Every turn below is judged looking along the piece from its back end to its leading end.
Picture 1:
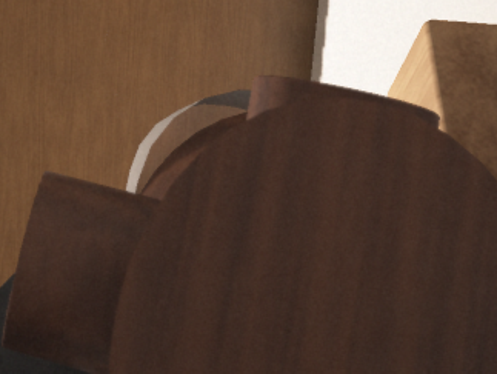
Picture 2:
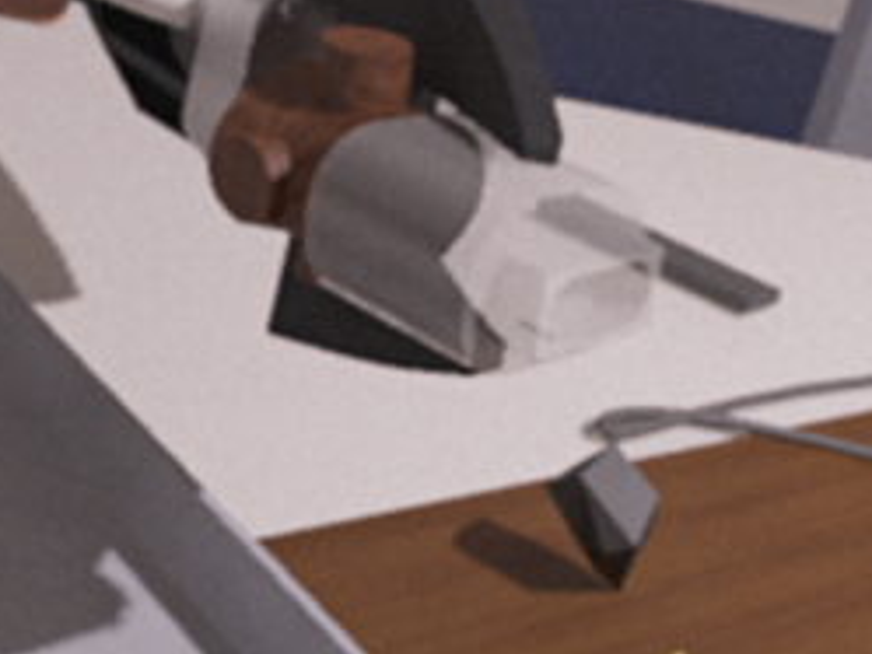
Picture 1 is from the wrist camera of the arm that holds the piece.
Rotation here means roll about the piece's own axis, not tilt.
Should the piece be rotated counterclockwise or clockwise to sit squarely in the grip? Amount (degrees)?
counterclockwise, 9°
